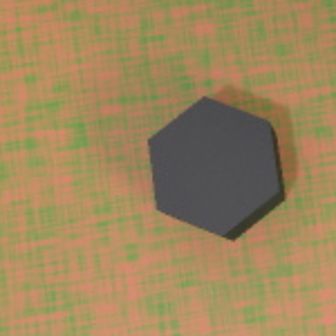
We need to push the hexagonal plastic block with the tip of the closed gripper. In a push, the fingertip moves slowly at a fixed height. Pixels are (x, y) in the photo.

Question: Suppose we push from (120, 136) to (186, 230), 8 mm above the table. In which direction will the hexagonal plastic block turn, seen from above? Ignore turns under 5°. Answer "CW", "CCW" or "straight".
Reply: CCW
